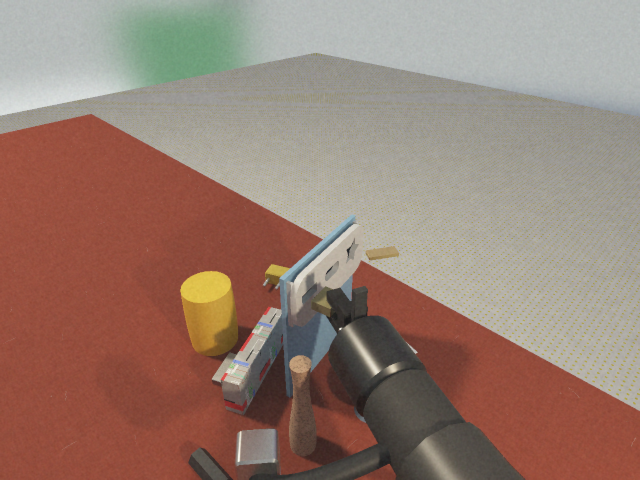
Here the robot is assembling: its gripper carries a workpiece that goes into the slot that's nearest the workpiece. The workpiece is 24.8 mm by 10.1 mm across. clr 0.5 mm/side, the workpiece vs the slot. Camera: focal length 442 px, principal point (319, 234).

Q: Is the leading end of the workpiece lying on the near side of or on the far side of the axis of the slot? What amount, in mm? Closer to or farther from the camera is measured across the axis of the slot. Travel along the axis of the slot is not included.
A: Hard to tell from this view: somewhere between 9 mm to the near side and 1 mm to the far side. A closer look or another angle would help.

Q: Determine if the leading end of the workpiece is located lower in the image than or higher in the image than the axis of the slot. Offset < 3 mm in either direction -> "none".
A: none

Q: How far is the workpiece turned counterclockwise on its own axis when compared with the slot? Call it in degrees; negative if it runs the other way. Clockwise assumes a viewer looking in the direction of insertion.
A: 0

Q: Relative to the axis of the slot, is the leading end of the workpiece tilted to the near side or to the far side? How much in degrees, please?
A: 0 degrees

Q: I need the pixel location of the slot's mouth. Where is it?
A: (309, 293)

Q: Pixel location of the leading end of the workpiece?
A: (318, 297)

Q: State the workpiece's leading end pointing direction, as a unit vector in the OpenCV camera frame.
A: [-0.84, -0.29, 0.45]

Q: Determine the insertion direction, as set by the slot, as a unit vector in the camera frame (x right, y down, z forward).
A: [-0.84, -0.29, 0.45]

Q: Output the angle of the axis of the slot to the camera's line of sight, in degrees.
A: 65 degrees

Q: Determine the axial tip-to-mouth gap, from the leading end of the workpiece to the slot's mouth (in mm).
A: 9 mm

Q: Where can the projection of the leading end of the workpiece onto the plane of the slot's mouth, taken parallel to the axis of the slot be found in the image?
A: (309, 293)
